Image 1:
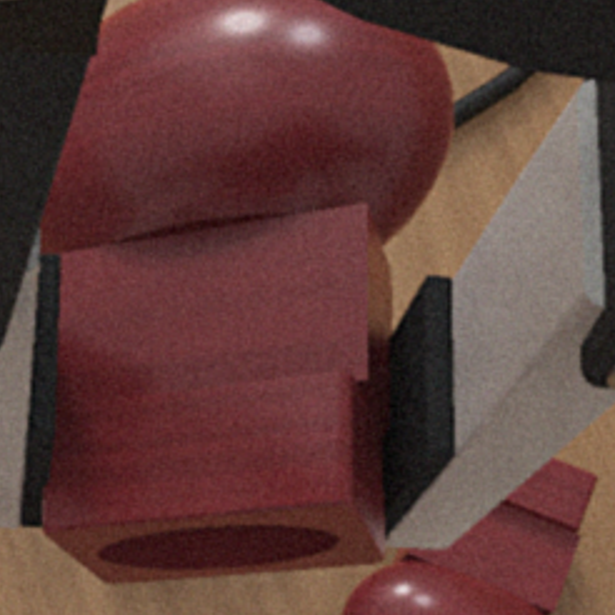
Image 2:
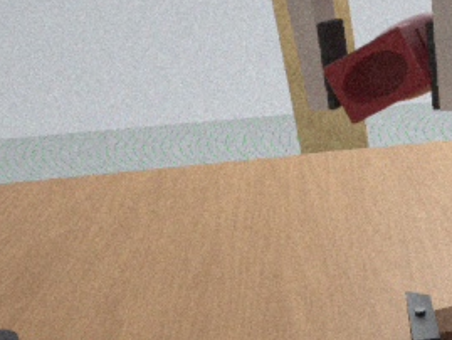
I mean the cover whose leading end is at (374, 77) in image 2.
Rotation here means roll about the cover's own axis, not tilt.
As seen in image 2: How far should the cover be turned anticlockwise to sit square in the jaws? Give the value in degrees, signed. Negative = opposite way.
-24.4
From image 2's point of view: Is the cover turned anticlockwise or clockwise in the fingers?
anticlockwise
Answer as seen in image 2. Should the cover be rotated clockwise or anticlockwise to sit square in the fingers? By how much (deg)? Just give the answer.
clockwise, 24.4°
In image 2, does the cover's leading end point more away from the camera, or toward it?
toward
